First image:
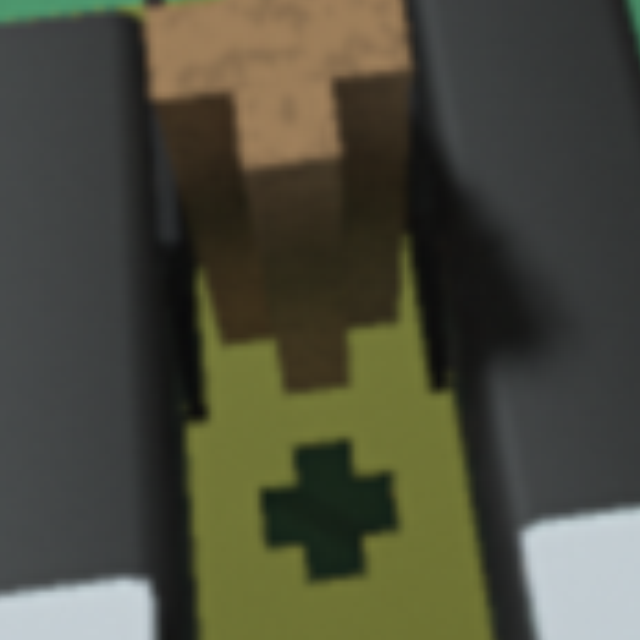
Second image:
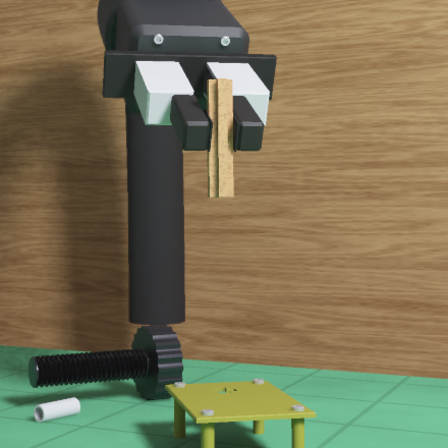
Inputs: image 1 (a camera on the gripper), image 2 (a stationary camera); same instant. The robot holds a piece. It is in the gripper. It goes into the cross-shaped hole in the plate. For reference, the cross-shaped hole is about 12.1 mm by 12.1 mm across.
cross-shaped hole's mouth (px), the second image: (222, 390)

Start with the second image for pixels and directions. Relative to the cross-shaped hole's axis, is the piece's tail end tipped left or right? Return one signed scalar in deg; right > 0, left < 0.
0.0
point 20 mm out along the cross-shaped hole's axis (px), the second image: (221, 343)
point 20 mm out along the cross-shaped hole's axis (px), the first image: (325, 475)
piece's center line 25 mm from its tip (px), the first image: (295, 196)
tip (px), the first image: (307, 302)
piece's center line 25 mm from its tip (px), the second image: (220, 139)
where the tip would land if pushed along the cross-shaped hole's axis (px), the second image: (222, 390)
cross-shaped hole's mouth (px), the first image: (329, 510)
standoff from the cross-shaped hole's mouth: 0.083 m
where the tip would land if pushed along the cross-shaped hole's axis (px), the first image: (330, 503)

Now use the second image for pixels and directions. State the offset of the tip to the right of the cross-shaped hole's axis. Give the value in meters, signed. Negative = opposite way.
0.000
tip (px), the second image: (220, 197)
